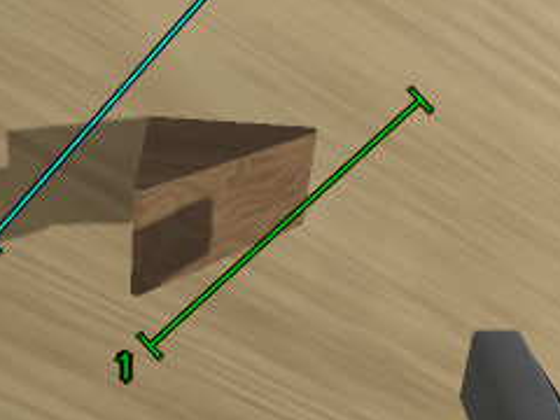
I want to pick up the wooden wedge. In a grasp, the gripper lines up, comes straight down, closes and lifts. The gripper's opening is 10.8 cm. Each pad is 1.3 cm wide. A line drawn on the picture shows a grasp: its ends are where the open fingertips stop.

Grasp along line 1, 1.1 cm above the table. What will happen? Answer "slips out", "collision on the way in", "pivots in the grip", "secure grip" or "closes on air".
slips out
